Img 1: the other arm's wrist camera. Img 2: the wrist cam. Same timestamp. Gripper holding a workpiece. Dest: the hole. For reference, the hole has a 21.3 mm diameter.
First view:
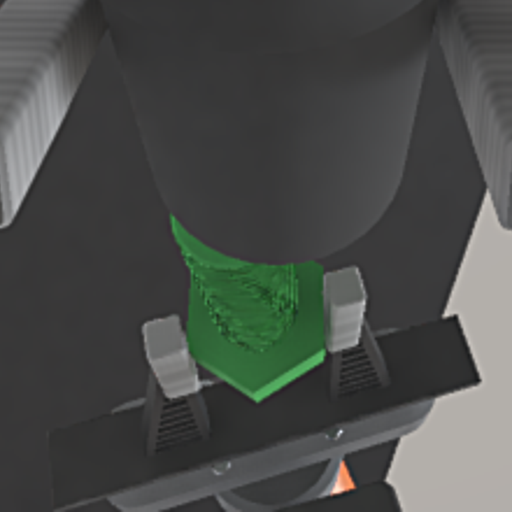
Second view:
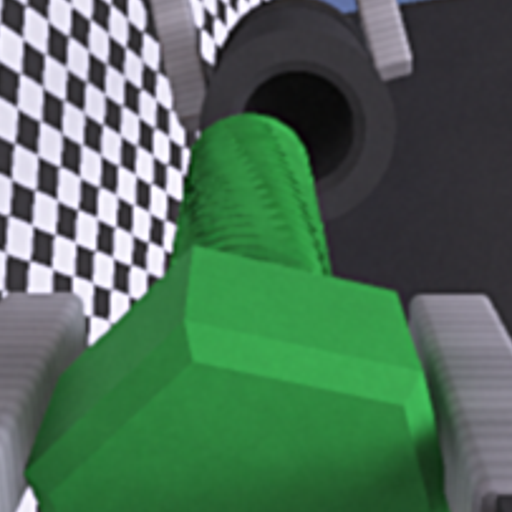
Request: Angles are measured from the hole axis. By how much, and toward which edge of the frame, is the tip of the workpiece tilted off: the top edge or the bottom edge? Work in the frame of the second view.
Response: 4.5° toward the top edge
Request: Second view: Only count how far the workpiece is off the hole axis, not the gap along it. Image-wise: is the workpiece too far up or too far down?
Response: Too far down
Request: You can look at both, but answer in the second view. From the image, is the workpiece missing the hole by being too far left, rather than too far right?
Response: Yes
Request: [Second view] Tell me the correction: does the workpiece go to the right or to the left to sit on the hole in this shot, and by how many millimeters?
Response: To the right, 8 millimeters
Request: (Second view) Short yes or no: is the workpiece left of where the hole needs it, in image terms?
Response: Yes
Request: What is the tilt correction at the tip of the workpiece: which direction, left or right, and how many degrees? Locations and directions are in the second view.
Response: Right, 2.3°
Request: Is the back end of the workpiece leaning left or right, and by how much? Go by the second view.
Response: Right, 2.3°
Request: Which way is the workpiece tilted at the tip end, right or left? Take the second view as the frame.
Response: Left
